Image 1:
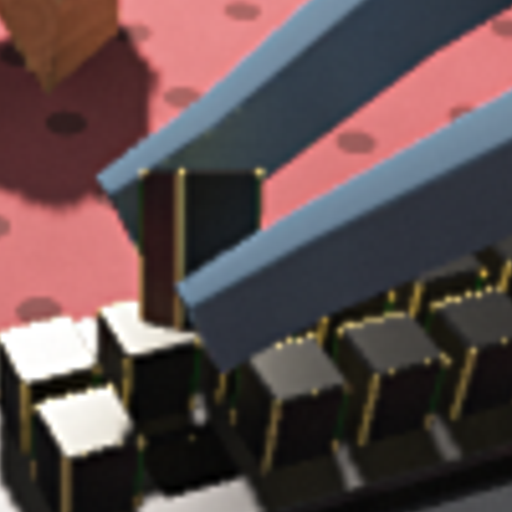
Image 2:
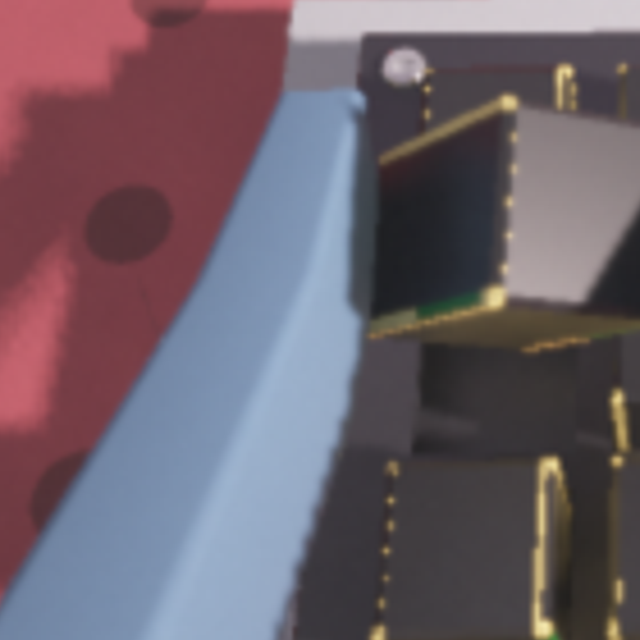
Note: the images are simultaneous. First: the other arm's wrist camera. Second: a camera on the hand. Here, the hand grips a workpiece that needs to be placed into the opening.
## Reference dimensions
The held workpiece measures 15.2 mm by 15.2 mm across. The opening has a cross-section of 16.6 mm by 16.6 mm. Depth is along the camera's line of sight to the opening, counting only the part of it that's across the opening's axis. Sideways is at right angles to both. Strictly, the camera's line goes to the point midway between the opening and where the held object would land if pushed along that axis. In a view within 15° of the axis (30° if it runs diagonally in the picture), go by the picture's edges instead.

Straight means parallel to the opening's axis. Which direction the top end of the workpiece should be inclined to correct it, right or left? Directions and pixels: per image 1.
It should be inclined to the right.

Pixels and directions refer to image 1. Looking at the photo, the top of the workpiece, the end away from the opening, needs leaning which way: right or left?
right

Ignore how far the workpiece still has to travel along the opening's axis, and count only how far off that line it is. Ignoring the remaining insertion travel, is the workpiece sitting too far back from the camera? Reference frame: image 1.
No.

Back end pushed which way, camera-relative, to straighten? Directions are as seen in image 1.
Toward the camera.

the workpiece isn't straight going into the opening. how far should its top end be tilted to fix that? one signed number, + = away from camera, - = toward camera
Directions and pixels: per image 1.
-34°

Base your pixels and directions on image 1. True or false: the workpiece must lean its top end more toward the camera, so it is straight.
True
